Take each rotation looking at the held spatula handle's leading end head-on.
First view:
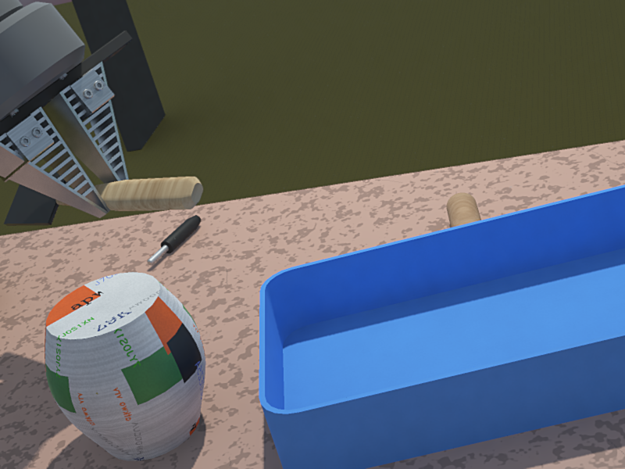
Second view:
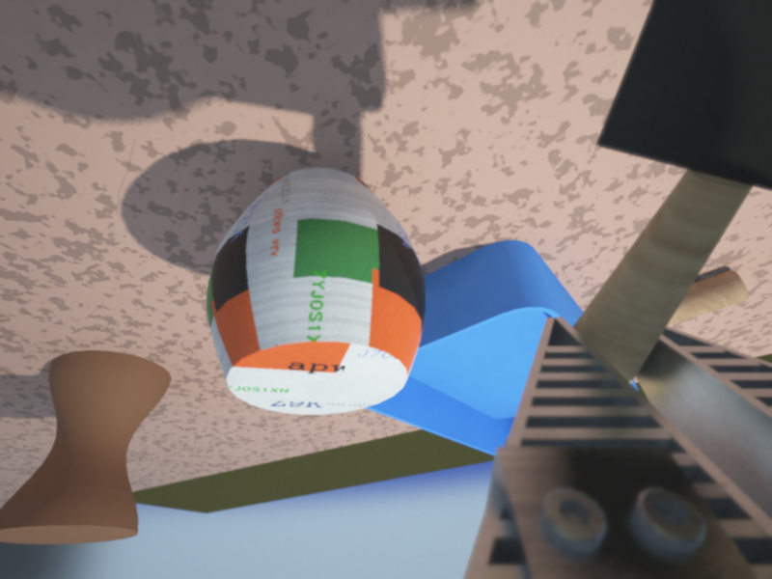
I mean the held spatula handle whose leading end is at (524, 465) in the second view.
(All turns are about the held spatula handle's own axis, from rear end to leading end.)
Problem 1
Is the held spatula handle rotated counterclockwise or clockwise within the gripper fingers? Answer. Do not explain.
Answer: counterclockwise
